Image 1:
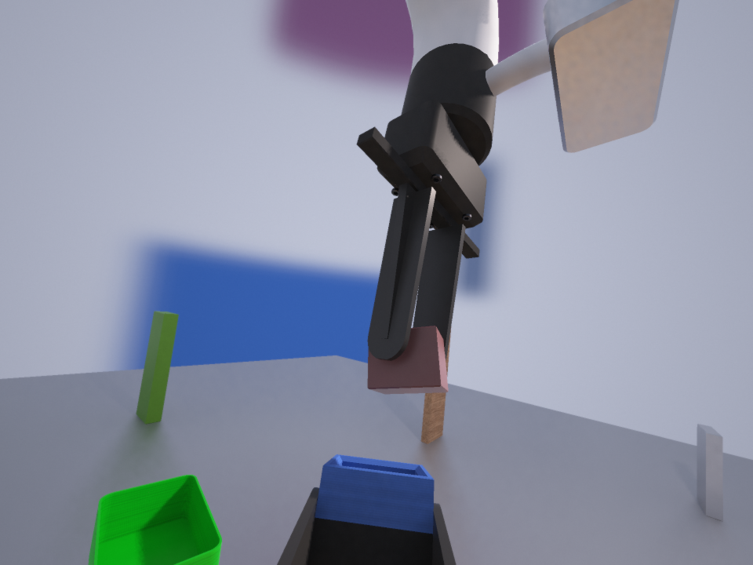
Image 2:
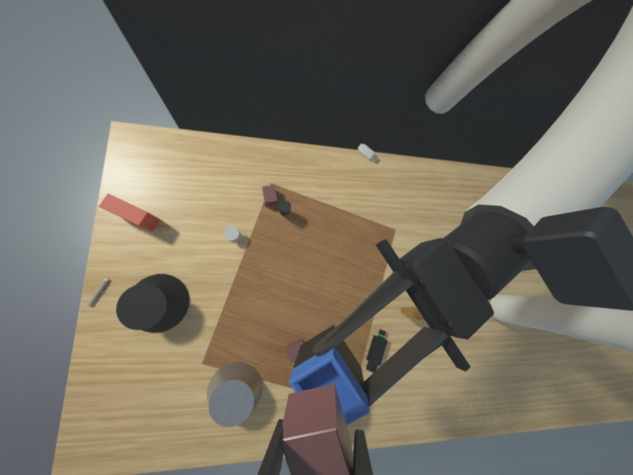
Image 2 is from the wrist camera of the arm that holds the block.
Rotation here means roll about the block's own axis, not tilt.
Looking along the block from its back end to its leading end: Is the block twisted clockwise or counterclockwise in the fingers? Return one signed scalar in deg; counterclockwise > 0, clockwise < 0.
19
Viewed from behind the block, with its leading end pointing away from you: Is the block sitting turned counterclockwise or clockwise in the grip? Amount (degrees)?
Counterclockwise, 19 degrees
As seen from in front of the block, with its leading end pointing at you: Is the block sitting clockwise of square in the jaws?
Yes
